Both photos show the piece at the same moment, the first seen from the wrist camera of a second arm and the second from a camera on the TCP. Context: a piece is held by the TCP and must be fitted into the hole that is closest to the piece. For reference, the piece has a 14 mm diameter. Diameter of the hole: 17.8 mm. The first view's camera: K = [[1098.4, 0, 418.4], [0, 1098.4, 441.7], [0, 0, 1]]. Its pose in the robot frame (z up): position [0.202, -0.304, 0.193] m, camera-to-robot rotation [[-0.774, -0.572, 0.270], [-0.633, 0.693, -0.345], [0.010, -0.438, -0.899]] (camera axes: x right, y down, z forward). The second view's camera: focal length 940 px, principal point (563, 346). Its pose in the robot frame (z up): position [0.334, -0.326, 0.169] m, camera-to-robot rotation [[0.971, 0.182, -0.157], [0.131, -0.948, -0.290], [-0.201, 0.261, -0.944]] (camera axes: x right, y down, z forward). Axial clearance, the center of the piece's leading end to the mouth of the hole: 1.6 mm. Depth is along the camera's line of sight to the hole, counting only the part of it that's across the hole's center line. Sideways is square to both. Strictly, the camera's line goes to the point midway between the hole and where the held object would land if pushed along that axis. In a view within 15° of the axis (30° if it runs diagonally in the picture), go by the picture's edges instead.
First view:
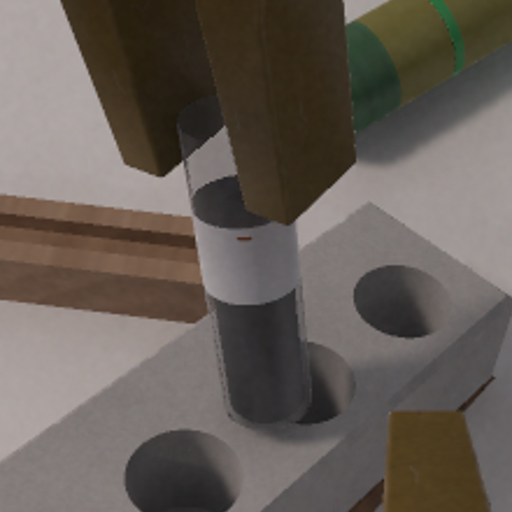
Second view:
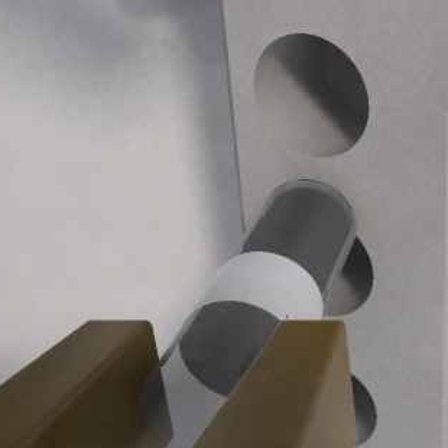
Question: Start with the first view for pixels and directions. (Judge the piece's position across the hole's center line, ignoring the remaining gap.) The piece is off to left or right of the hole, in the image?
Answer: Left
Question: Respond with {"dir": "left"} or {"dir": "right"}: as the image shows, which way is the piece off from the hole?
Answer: {"dir": "left"}
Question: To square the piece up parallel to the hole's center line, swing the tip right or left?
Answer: left
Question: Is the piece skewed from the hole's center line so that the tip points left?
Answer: no
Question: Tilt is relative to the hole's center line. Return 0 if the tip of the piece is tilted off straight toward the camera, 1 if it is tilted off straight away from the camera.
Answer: 0
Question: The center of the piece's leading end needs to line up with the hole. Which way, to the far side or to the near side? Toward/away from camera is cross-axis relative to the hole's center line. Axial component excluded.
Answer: far side
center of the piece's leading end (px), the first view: (268, 404)
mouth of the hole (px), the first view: (302, 381)
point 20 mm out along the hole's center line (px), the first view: (312, 297)
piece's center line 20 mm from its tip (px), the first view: (255, 303)
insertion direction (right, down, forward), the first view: [-0.16, 0.59, 0.79]
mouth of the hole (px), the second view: (320, 266)
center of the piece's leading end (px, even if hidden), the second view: (311, 219)
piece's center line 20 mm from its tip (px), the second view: (277, 282)
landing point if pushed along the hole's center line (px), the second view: (316, 215)
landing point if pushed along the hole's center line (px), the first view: (268, 410)
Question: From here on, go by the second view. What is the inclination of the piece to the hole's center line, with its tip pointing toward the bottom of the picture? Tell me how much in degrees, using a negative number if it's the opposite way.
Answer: -11
